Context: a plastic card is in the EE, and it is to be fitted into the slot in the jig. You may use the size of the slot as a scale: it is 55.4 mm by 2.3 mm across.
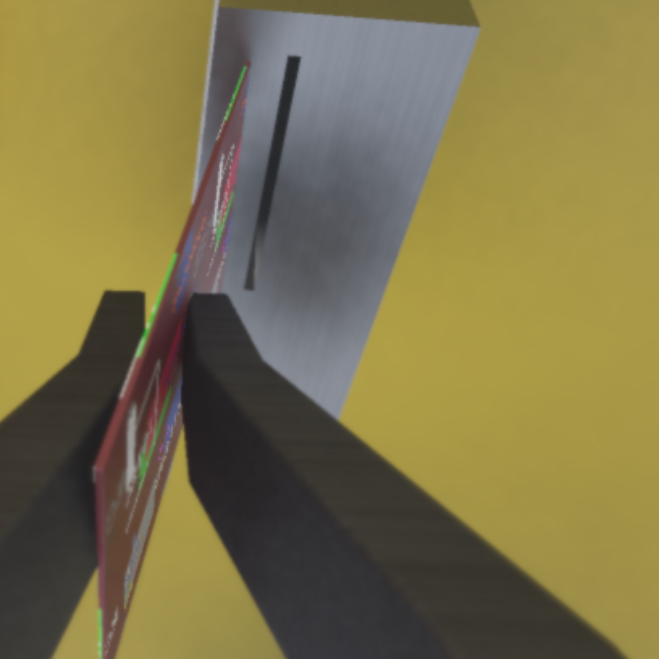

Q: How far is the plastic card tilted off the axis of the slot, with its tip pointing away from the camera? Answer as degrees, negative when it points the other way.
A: 1
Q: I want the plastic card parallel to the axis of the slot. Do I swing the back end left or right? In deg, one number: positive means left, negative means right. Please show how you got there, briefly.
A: Tip at [232, 189]
50 mm back along its center line: [172, 378]
If it were straight, that would be at [217, 388]
The difference has a component of 45.6 px left
At about 6.74 px/mm, that's 45.6 / 6.74 = 6.8 mm
Its back end leans asin(6.8 / 50) = 8° that way, so its tip points right
=> -8
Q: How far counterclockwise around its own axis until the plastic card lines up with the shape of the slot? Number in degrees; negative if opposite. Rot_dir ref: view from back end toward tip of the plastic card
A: -1
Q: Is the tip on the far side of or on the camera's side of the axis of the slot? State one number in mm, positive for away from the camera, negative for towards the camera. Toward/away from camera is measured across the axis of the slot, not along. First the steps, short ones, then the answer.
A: Tip at [232, 189], slot at [268, 187]
Gap along the axis ≈ 1.8 mm
Pushed straight in, it lands at [233, 184]
Its miss has a component of 2.7 px towards the camera
Scale that way ≈ 4.21 px/mm
Offset = 2.7 / 4.21 = 0.6 mm
=> -0.6
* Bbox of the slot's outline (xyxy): [243, 56, 301, 290]
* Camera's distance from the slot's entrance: 15.8 cm
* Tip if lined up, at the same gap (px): [268, 193]
